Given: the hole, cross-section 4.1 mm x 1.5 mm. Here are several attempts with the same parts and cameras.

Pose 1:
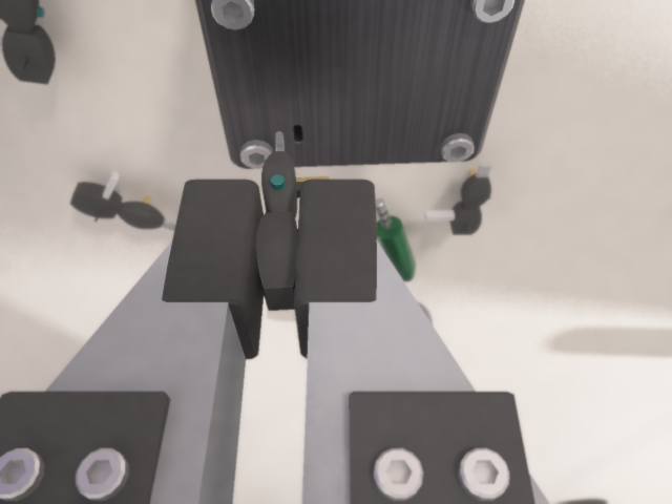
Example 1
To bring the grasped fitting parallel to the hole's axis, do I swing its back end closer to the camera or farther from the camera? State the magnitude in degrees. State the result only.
0.2 degrees closer

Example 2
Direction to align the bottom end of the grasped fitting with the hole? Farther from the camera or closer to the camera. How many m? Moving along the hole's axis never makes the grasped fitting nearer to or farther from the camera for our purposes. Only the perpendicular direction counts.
0.0042 m farther

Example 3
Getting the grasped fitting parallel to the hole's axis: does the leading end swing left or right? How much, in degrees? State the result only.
0.8 degrees right

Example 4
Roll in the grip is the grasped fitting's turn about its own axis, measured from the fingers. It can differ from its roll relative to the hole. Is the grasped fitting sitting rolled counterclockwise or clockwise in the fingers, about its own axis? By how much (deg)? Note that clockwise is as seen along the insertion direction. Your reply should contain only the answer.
0.0 degrees

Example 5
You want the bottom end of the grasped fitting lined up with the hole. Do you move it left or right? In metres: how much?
0.0031 m right

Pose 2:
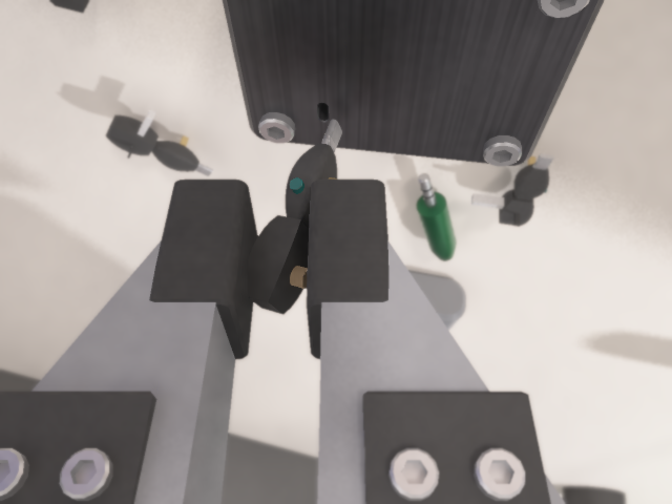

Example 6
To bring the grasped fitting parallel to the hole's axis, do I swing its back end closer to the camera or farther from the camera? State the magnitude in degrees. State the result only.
11.5 degrees closer

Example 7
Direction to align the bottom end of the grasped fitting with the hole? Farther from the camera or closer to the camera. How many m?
0.0001 m closer

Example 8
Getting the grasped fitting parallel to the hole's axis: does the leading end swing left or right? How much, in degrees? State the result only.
10.1 degrees left

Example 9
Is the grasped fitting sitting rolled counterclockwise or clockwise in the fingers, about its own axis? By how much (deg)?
17.0 degrees counterclockwise

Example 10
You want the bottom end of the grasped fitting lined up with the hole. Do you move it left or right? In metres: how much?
0.0026 m left

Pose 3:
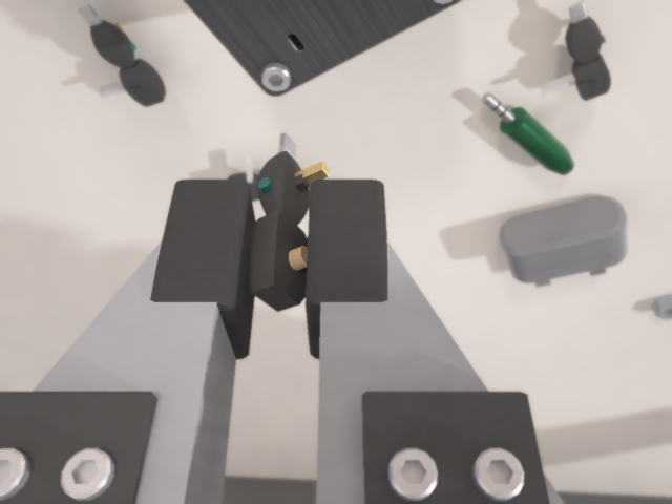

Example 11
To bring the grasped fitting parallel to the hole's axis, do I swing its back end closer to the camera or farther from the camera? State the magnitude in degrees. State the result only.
0.0 degrees

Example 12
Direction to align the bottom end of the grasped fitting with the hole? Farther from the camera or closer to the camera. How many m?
0.0000 m

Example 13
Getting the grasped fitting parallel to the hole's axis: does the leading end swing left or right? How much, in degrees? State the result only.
0.0 degrees

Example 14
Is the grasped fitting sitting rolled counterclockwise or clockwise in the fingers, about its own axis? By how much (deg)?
31.6 degrees counterclockwise

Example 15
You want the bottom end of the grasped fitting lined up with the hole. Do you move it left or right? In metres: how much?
0.0000 m

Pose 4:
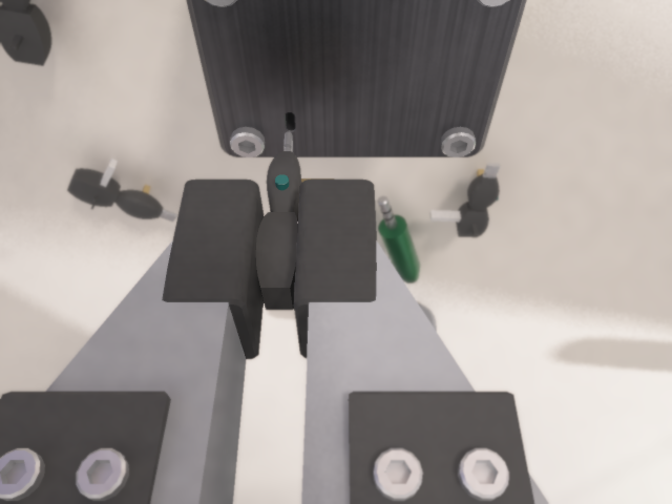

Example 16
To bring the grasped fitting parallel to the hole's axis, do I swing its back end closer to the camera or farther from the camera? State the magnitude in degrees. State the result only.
0.0 degrees

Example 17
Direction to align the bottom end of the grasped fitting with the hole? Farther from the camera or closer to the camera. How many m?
0.0000 m

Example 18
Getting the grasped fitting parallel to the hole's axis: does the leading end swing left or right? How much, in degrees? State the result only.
0.0 degrees

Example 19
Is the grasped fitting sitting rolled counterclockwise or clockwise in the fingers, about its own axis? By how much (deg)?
0.0 degrees

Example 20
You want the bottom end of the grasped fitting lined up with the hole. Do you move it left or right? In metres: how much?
0.0000 m
